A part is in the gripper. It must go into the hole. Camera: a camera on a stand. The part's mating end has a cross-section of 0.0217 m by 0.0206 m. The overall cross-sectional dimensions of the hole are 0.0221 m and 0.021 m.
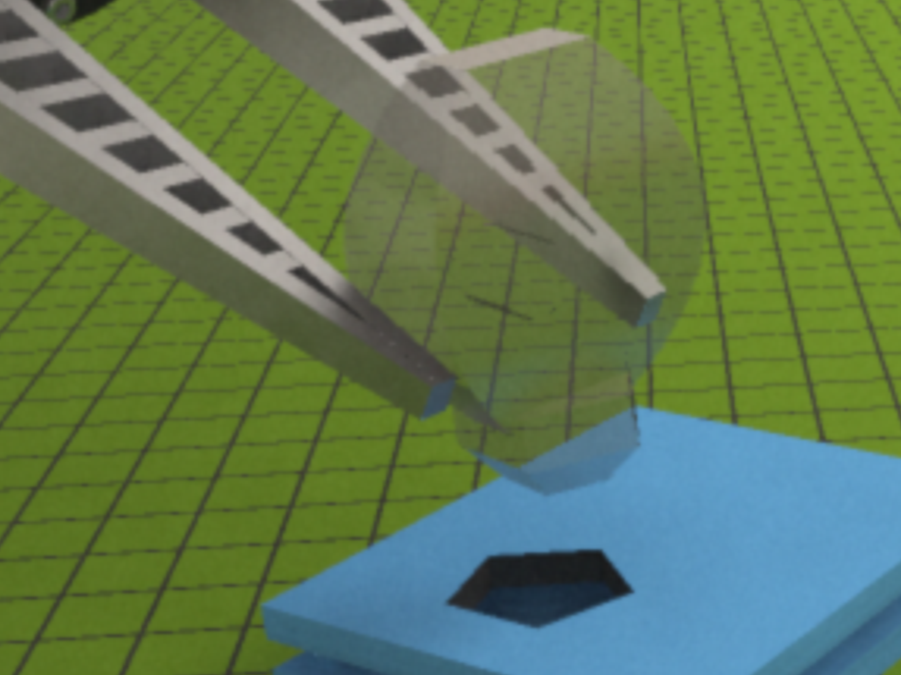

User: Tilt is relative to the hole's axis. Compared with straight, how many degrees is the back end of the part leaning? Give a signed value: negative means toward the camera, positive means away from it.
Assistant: -2.4°
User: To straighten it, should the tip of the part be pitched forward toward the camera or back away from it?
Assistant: The tip should be pitched forward toward the camera.
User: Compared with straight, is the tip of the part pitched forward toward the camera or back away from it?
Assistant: The tip is pitched back away from the camera.
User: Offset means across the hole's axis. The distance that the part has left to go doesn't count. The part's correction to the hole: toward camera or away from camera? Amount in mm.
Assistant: Toward camera, 4 mm.
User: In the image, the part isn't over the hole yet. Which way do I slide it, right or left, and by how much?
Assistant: Left, 4 mm
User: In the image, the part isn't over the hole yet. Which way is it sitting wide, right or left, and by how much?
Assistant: Right, 4 mm
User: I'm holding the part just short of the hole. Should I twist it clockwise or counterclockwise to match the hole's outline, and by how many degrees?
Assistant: Counterclockwise, 13.3 degrees.
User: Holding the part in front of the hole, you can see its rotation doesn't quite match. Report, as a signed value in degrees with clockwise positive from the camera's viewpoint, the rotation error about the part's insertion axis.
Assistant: +13.3 degrees
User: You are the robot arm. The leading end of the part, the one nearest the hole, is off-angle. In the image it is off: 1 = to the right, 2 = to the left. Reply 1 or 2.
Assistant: 1
